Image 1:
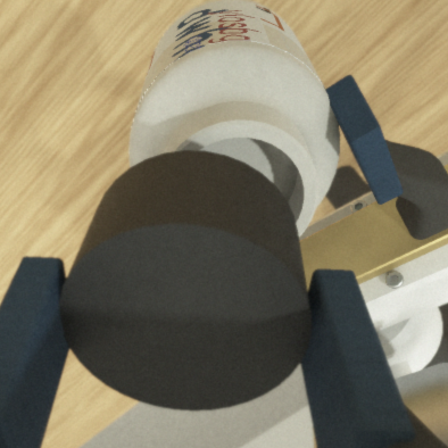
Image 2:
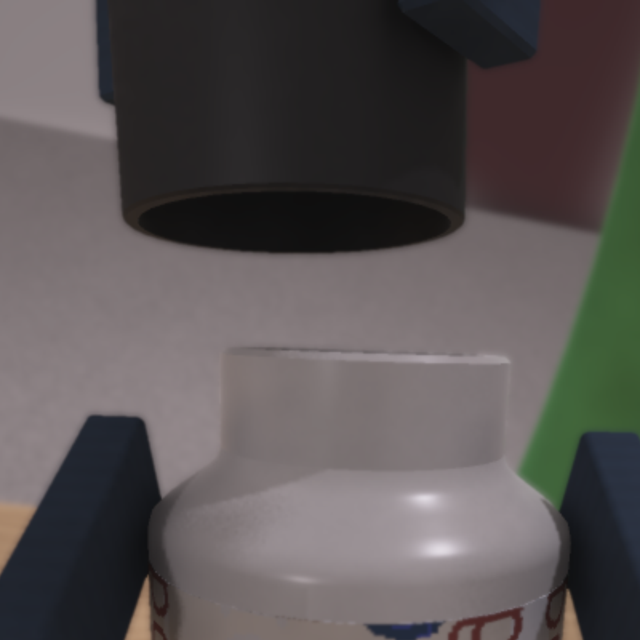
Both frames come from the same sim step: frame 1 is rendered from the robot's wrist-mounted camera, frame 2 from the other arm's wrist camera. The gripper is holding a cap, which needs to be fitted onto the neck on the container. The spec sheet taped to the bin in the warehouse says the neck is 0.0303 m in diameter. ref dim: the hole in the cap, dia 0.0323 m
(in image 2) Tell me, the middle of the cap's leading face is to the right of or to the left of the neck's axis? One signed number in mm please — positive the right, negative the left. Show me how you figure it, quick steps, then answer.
Leading end at [297, 228], neck at [365, 351]
Gap along the axis ≈ 12.4 mm
Pushed straight on, it lands at [296, 348]
Its miss has a component of 69.6 px to the left
Scale that way ≈ 9.32 px/mm
Offset = 69.6 / 9.32 = 7.5 mm
Final answer: -7.5
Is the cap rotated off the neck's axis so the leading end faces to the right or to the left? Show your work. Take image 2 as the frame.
Leading end at [297, 228]
20 mm back along its center line: [292, 20]
If it were straight, that would be at [300, 17]
The difference has a component of 8.2 px to the left
At about 10.02 px/mm, that's 8.2 / 10.02 = 0.8 mm
Its tail end leans asin(0.8 / 20) = 2° that way, so its leading end points to the right
Final answer: right
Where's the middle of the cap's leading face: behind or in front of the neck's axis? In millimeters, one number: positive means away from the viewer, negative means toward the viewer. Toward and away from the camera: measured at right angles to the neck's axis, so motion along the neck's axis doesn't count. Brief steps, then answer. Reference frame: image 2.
Image 2: leading end at [297, 228], neck at [365, 351]
Image 1: leading end at [194, 248], neck at [237, 202]
Let g be the gap along the axis, d the offset away from image 2's camera, and s the offset to the right in image 2
s ≈ -7.5 mm
In image 2 it looks 12.5 mm out along the axis: 1.0 g + 0.01 d = 12.5
In image 1 it looks 6.8 mm out along the axis: 0.49 g - 0.76 d - 0.42 s = 6.8
Solving: g = 12.5 mm, d = 3.2 mm
Final answer: 3.2
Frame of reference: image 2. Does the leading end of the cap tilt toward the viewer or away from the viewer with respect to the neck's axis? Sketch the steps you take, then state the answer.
If it were straight, the cap would be seen about 98° from end-on
It's seen about 101° from end-on
Its tail end leans 101 - 98 = 3° away from the viewer, so its leading end points toward the viewer
Final answer: toward
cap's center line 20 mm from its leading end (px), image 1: [184, 327]
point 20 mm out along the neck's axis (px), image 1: [243, 265]
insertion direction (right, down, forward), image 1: [0.02, -0.67, 0.75]
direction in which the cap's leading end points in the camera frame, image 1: [0.08, -0.66, 0.75]
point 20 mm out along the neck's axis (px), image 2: [372, 146]
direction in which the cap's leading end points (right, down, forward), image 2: [0.01, 0.99, 0.17]
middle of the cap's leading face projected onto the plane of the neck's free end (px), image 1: [195, 211]
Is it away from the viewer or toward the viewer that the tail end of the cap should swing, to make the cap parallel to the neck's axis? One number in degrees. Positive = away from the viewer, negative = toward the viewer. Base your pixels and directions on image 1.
0
